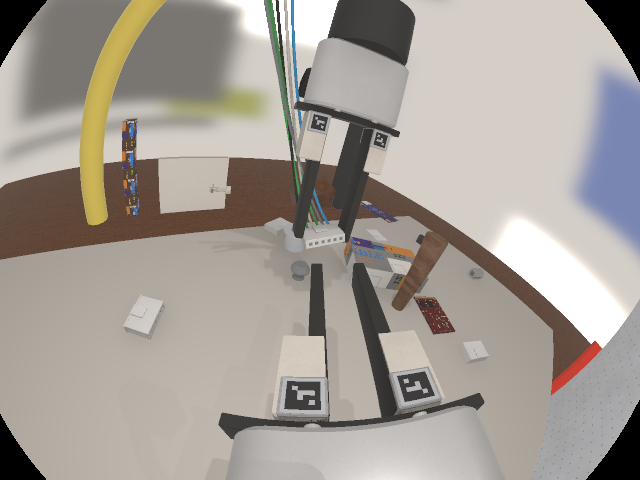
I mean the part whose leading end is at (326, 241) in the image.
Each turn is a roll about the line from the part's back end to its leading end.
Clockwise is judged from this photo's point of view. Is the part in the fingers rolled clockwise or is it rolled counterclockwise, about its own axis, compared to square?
Counterclockwise
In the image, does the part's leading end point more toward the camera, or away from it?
Toward
